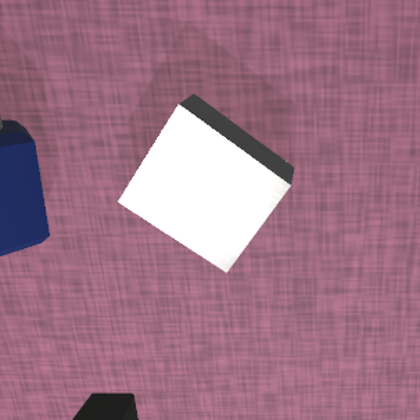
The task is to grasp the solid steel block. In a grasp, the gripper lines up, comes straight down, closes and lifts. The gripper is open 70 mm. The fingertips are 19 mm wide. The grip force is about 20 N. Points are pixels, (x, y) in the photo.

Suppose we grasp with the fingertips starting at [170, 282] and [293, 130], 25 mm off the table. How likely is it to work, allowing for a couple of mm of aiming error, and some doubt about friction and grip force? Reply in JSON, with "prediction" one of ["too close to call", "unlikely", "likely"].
{"prediction": "too close to call"}
